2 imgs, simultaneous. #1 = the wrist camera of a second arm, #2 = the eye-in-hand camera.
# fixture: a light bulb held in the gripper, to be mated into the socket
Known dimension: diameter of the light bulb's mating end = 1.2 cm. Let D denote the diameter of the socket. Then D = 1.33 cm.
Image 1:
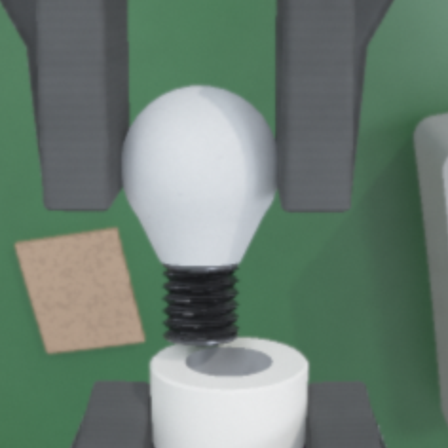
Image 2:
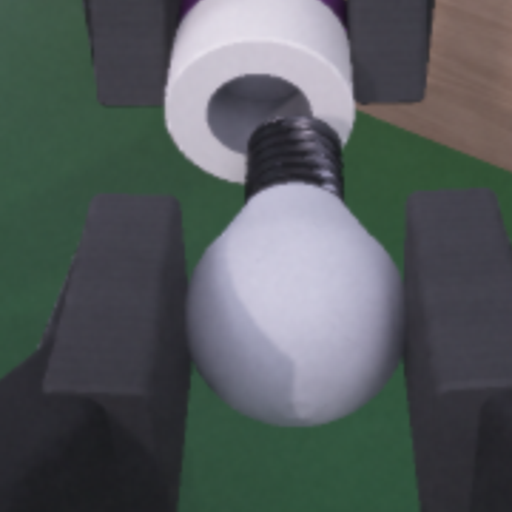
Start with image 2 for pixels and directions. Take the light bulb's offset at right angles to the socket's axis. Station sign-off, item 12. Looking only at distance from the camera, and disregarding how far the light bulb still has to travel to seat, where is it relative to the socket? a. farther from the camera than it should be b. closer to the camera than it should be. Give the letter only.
a
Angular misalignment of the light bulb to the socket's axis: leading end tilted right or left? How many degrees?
0°
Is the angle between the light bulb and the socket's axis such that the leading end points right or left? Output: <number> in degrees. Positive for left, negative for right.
0
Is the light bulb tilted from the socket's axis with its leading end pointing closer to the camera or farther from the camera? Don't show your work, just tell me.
Closer
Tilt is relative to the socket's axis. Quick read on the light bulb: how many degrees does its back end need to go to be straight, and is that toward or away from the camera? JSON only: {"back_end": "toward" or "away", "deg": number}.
{"back_end": "toward", "deg": 6}
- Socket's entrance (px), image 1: (228, 361)
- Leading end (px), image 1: (201, 338)
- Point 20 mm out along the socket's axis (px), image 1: (228, 232)
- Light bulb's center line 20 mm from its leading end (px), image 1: (200, 208)
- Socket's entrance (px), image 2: (259, 116)
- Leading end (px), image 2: (294, 145)
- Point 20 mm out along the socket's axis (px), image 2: (255, 224)
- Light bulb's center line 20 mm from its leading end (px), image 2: (295, 271)
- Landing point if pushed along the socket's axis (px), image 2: (294, 131)
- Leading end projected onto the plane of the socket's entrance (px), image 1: (201, 355)
